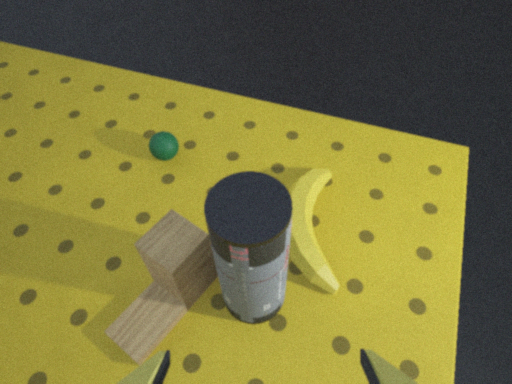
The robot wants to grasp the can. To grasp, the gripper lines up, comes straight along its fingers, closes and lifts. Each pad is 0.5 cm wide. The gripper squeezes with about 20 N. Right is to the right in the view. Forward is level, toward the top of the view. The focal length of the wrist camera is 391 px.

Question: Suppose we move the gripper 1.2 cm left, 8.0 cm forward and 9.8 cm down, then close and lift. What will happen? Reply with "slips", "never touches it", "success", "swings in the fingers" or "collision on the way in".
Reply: slips

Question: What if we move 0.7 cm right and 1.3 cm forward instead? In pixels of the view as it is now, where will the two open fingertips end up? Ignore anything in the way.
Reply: [196, 317] and [374, 315]

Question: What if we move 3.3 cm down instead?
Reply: [186, 378] and [344, 377]
